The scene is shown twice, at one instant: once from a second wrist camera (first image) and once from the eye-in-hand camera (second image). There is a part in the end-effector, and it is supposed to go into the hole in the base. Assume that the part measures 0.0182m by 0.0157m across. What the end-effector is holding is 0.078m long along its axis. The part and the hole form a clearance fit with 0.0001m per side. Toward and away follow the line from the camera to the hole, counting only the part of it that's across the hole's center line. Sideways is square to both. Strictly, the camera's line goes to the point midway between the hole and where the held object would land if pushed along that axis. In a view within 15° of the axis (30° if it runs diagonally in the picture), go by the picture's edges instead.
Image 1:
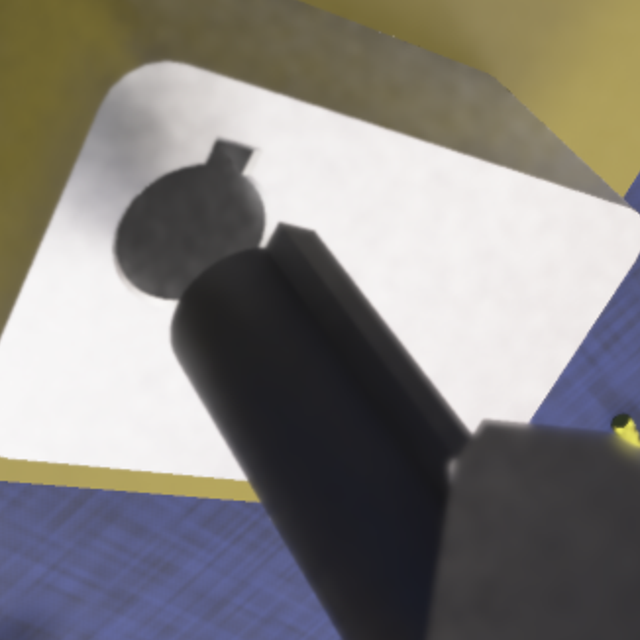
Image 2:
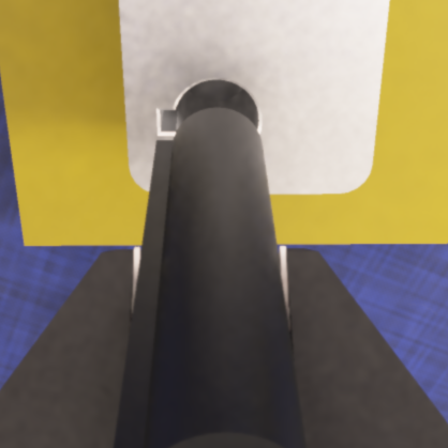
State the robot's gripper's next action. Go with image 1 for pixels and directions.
It's lined up and straight, so guide it straight in.

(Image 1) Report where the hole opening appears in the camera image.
(194, 238)

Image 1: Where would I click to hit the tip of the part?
(248, 318)

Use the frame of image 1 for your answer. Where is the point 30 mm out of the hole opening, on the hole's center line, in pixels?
(320, 425)

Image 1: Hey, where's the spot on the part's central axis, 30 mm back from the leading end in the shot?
(392, 533)

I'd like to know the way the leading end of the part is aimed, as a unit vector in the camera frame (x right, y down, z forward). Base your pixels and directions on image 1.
[-0.46, -0.64, 0.61]

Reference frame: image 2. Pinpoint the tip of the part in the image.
(217, 151)

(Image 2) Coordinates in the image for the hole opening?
(216, 122)

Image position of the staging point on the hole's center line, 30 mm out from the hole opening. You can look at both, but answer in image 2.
(218, 192)

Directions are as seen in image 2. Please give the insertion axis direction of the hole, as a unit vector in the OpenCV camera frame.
[-0.02, -0.51, 0.86]

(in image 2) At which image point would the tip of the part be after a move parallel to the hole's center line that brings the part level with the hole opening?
(216, 121)

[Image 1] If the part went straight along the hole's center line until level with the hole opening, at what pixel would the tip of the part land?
(195, 238)

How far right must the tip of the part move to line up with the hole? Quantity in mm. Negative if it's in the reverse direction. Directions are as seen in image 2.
0.0
